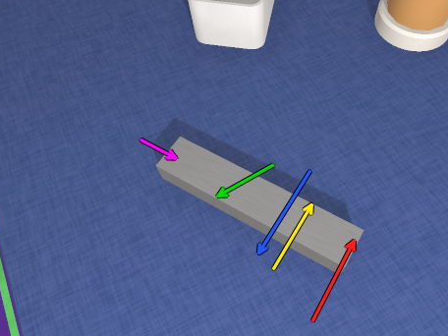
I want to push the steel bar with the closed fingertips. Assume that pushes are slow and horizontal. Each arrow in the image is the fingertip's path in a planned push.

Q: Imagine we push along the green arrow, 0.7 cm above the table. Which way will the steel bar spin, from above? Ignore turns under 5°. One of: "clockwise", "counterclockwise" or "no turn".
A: counterclockwise
